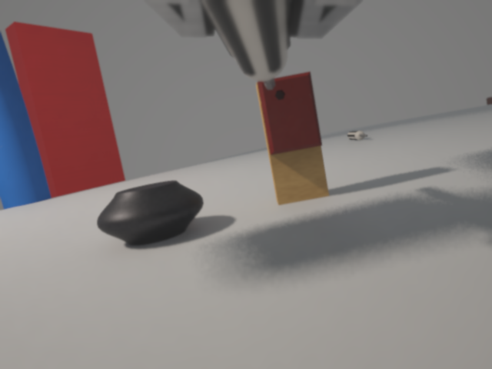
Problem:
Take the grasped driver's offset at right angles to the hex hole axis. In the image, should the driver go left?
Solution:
No

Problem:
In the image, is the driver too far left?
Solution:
Yes

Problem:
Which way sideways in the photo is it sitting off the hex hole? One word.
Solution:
left

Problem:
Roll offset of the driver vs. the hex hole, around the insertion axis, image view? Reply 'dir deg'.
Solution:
cw 11.2

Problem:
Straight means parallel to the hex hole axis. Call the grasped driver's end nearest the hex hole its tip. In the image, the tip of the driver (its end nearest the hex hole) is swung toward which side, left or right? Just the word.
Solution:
right

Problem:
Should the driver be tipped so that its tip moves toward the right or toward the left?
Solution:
Its tip should move toward the left.

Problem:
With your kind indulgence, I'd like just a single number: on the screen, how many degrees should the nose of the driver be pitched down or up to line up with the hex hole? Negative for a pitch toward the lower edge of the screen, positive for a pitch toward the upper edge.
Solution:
+3.6°

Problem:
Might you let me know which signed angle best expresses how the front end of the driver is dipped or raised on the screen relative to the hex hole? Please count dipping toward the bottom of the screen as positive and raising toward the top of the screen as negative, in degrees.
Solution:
+3.6°

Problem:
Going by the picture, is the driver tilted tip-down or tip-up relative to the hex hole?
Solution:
tip-down

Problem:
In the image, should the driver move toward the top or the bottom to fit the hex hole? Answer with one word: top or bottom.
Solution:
bottom

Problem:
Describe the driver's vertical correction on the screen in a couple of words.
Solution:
Move it down

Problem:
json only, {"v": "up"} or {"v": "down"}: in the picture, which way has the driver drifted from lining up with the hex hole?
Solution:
{"v": "up"}
